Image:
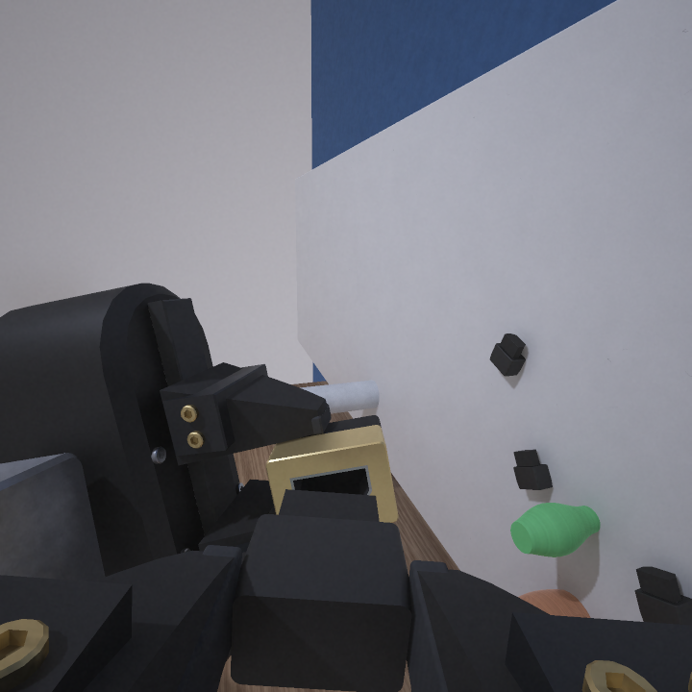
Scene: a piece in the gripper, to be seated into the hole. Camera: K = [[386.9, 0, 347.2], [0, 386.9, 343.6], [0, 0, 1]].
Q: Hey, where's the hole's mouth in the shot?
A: (332, 492)
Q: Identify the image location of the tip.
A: (329, 513)
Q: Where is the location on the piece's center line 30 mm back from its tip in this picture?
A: (320, 633)
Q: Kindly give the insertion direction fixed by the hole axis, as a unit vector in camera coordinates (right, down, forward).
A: [0.00, -0.13, 0.99]
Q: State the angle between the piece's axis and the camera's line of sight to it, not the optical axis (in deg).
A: 34°
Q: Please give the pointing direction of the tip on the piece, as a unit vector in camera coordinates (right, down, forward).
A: [0.00, -0.18, 0.98]
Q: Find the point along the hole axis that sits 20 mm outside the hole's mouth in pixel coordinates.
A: (329, 536)
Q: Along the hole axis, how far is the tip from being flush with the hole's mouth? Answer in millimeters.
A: 21.5 mm
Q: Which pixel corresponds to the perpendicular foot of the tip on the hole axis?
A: (329, 540)
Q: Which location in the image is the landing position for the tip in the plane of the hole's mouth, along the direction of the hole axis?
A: (332, 470)
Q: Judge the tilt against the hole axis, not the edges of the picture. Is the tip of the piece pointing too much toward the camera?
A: Yes
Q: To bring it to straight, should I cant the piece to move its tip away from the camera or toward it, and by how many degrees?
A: Tip away from the camera, 2°
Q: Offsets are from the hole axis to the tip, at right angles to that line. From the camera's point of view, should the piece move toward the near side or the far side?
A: Toward the far side.
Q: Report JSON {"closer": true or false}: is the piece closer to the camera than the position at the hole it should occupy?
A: {"closer": true}
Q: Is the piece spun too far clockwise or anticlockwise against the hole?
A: clockwise
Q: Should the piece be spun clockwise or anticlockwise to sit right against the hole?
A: anticlockwise
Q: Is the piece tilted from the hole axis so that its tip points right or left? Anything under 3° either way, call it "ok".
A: ok
